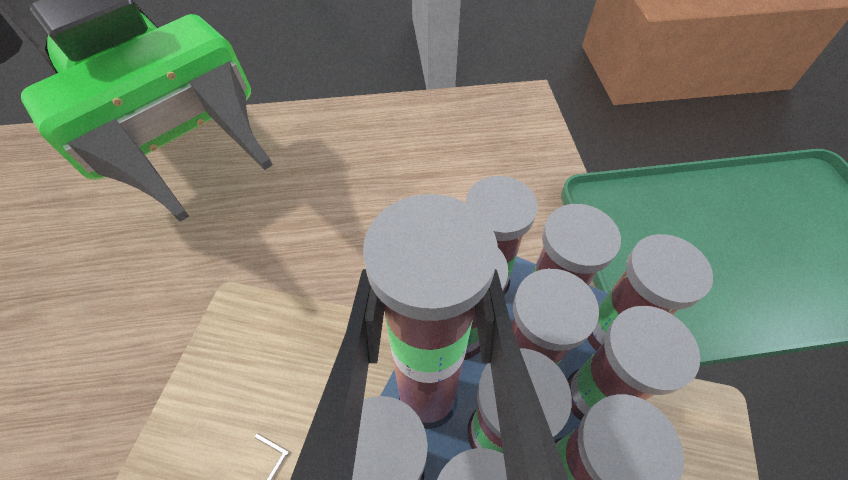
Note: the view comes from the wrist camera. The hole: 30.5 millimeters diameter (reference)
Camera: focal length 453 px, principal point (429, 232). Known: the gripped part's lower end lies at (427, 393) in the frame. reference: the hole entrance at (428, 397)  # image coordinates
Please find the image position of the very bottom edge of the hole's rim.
(428, 429)
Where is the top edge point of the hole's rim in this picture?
(428, 368)
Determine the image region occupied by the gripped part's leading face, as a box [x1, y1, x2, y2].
[402, 368, 452, 420]
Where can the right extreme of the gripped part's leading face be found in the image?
(452, 393)
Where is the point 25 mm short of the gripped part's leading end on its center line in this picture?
(427, 378)
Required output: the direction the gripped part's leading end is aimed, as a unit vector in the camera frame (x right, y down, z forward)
[-0.01, 0.56, 0.83]
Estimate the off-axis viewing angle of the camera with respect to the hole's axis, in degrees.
14
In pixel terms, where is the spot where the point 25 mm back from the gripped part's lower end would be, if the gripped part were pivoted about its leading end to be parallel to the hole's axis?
(427, 378)
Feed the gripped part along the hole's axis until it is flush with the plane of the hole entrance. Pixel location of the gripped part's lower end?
(427, 399)
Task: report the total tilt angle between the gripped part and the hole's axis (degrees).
0
